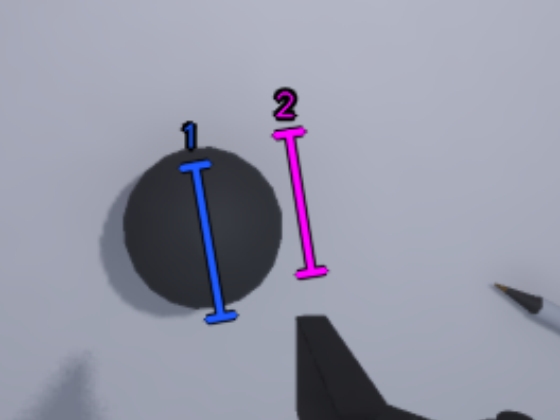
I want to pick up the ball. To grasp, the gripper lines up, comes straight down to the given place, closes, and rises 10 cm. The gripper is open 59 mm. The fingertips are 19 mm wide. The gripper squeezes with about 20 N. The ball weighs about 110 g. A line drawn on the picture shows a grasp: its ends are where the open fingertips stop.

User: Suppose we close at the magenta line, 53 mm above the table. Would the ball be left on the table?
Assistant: Yes
